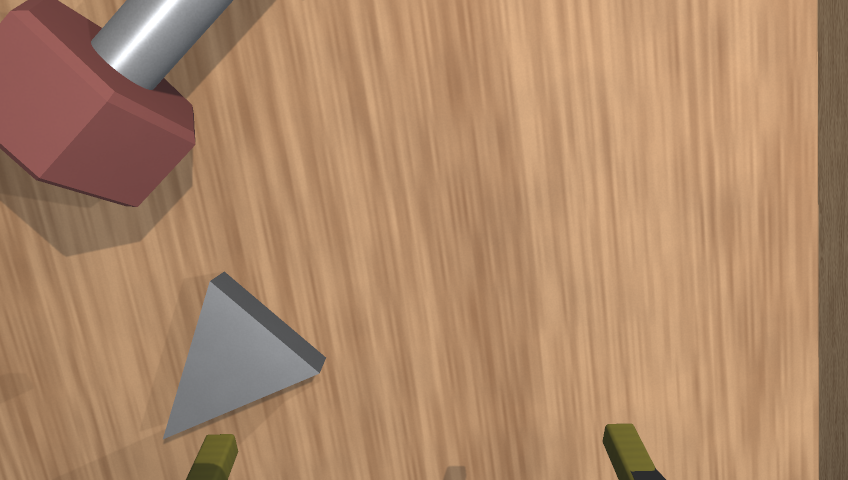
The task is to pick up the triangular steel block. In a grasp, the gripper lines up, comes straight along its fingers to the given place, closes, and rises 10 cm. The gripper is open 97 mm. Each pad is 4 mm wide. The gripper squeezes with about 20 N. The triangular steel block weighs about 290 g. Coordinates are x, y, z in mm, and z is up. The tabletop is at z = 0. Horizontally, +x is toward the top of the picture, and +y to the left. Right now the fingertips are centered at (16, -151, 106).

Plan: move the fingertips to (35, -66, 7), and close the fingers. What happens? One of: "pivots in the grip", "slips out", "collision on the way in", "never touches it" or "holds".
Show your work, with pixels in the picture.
Open fingertips: (114, 279) and (334, 274)
Their height above the table: 7 mm
Way in: clear.
The fingers overlap it by 11 mm from their tips.
They meet a corner or a slope.
That's too steep for friction to hold.
Answer: slips out
